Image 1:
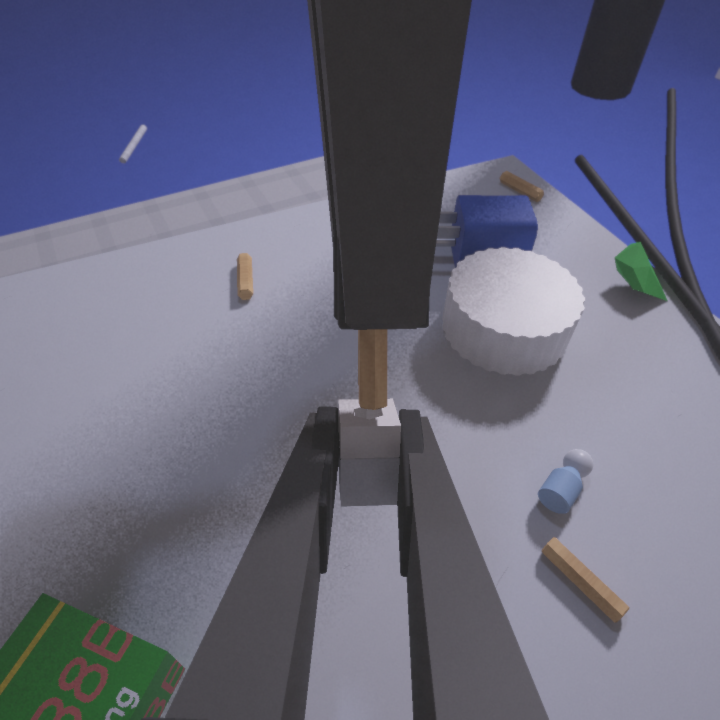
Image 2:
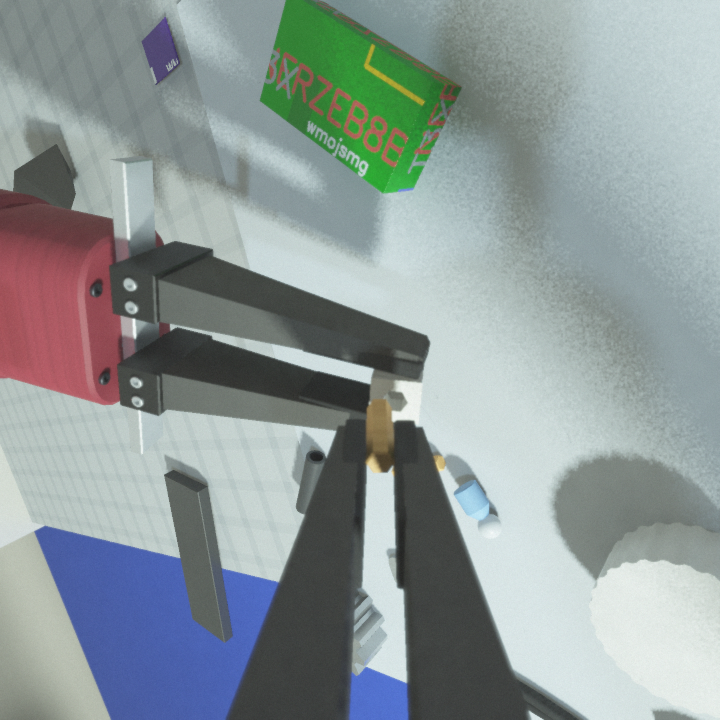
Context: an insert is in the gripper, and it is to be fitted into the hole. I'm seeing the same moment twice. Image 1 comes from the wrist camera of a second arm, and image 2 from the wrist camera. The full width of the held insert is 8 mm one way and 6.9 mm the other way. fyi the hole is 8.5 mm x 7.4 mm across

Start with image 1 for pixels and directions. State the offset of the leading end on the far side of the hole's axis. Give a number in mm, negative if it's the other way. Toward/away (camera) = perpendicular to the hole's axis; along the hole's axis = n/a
-4.4
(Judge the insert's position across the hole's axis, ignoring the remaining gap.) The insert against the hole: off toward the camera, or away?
toward the camera
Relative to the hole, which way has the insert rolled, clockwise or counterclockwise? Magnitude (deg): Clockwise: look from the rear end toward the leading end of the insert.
3° counterclockwise
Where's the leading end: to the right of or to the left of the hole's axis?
Right
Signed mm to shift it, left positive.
1.2 mm
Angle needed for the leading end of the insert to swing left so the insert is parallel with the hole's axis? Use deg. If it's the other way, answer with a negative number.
1
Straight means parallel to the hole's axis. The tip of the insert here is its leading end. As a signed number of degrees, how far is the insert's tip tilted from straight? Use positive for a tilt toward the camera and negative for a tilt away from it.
+8°
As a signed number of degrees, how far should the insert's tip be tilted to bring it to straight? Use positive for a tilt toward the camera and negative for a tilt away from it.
-8°
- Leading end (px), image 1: [372, 405]
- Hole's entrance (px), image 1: [368, 411]
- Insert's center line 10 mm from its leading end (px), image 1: [372, 367]
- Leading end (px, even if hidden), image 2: [379, 407]
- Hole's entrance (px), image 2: [394, 401]
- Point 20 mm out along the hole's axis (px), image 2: [388, 435]
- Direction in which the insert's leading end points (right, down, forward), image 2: [0.02, -0.42, 0.91]
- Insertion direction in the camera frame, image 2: [0.16, -0.42, 0.89]
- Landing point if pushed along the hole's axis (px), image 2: [380, 401]
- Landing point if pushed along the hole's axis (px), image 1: [372, 419]
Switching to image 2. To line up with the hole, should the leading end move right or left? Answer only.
Right
